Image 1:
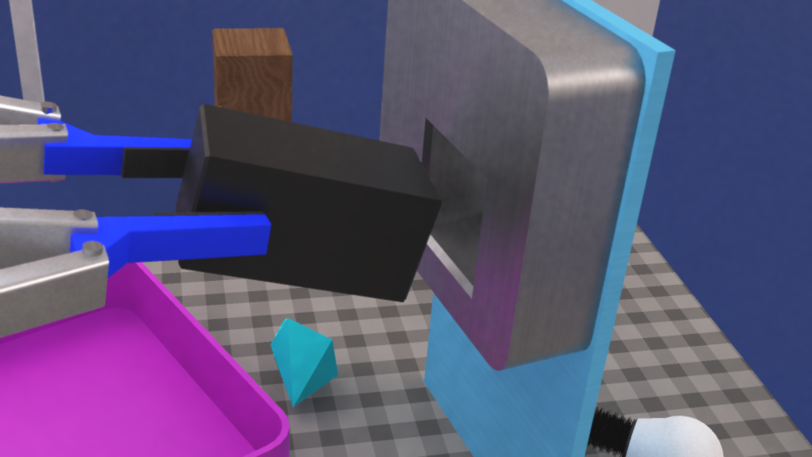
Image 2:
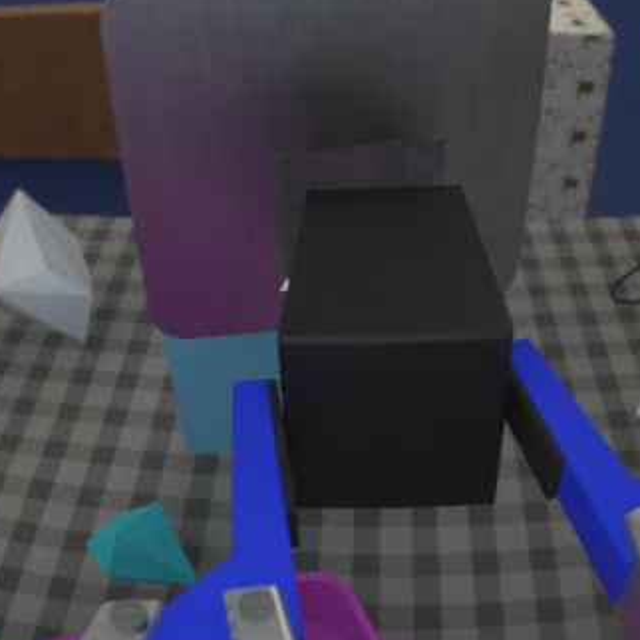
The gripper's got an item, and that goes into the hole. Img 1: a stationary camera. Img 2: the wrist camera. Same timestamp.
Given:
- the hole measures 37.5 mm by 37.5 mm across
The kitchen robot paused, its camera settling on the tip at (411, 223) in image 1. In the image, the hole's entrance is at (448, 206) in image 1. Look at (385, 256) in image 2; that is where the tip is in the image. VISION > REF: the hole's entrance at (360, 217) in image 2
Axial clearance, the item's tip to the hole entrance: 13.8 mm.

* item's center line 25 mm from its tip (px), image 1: (332, 209)
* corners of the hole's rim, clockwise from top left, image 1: (427, 125), (483, 181), (469, 289), (418, 227)
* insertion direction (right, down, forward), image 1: [0.91, -0.15, 0.38]
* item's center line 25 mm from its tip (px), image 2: (388, 307)
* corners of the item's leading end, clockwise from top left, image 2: (312, 192), (456, 187), (453, 315), (317, 319)
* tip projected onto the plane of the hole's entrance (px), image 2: (372, 222)
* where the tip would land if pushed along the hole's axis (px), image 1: (452, 216)
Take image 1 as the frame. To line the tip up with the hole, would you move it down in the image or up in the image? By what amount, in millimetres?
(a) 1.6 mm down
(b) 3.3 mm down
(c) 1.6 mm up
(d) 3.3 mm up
d
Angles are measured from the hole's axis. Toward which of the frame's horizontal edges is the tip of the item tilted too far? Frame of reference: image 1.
Toward the bottom edge
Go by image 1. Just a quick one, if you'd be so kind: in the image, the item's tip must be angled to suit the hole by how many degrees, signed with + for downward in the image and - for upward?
-18.6°
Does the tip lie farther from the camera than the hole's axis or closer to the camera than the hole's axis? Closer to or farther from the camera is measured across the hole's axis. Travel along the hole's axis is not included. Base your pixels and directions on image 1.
closer
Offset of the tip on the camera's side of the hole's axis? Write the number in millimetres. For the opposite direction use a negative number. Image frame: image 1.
1.5
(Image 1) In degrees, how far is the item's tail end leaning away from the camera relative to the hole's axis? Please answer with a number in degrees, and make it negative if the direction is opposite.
1.4
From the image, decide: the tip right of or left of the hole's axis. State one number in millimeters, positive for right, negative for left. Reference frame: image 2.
2.4
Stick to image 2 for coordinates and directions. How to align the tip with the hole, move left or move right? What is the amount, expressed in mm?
2.4 mm left
